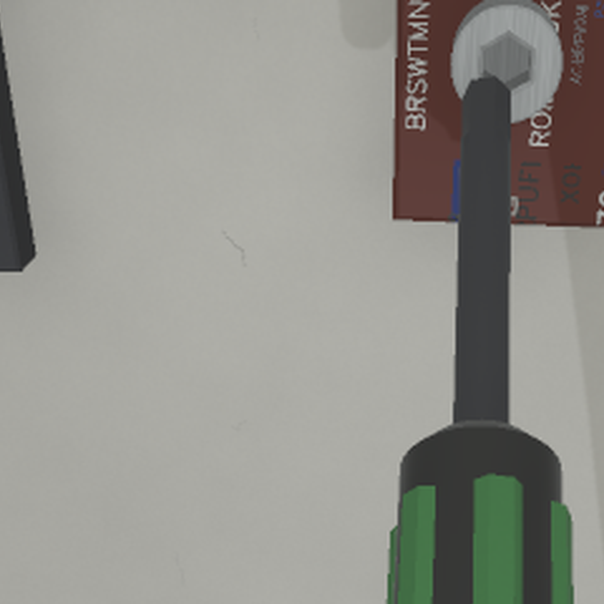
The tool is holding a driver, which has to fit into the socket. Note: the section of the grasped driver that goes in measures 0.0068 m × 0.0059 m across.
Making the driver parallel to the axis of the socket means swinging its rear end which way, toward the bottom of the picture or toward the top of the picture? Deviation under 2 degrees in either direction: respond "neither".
up
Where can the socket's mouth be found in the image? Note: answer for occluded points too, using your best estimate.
(506, 66)
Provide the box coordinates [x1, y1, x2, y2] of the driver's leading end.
[466, 77, 506, 108]
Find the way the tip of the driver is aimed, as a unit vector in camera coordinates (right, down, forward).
[0.04, -0.90, 0.44]
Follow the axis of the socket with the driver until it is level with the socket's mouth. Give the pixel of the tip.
(486, 90)
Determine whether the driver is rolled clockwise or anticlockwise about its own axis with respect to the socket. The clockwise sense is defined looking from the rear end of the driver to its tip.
clockwise
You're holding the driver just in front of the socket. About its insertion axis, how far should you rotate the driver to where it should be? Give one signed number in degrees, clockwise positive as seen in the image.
-17.8°
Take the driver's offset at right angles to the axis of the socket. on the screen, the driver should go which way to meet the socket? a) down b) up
b
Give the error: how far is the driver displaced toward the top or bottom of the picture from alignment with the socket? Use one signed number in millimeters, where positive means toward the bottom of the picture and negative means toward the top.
+3.2 mm
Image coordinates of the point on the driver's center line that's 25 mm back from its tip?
(484, 231)
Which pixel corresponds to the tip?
(486, 92)
